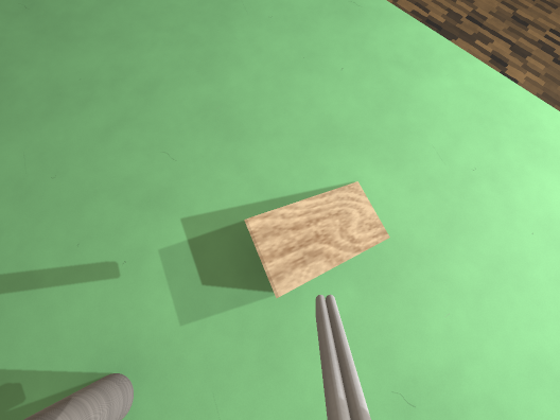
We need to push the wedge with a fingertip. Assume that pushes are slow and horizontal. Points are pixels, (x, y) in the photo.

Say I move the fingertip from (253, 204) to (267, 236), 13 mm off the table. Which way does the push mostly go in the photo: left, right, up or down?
down

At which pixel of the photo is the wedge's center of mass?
(306, 239)

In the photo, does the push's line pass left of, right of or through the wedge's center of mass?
Left of it

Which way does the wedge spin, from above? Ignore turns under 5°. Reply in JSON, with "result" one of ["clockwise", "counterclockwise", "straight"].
{"result": "counterclockwise"}
